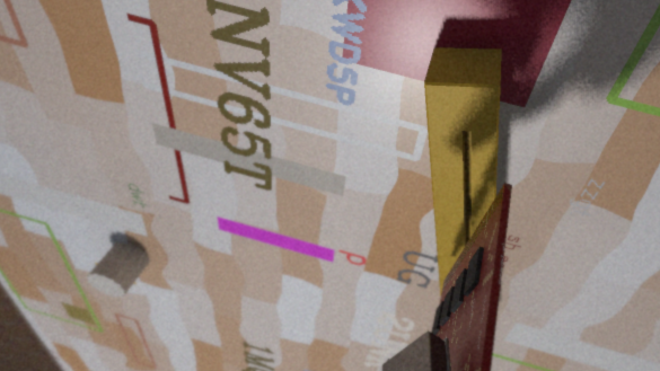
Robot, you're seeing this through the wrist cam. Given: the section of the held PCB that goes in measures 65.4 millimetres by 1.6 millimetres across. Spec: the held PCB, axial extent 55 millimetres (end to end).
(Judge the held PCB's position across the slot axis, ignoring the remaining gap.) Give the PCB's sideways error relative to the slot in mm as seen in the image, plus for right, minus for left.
+1.5 mm

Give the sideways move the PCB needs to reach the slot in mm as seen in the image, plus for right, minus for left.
-1.5 mm

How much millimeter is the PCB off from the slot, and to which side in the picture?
1.5 mm to the right

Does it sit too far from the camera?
No.

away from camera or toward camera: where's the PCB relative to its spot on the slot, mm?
toward camera, 7.2 mm

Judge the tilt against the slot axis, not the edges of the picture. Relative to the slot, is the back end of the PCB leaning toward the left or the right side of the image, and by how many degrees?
Toward the left side, 5 degrees

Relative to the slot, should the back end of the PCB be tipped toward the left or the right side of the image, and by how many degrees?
Toward the right side, 5 degrees

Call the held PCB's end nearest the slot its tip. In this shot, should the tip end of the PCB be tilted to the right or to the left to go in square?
It should be tilted to the left.

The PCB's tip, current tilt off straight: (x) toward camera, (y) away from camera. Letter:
x

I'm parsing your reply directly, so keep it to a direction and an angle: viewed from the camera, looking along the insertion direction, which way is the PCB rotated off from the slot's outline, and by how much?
clockwise 15°

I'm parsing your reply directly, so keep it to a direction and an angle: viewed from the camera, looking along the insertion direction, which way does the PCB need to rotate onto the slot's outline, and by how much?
counterclockwise 15°

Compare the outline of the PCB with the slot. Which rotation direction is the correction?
Counterclockwise
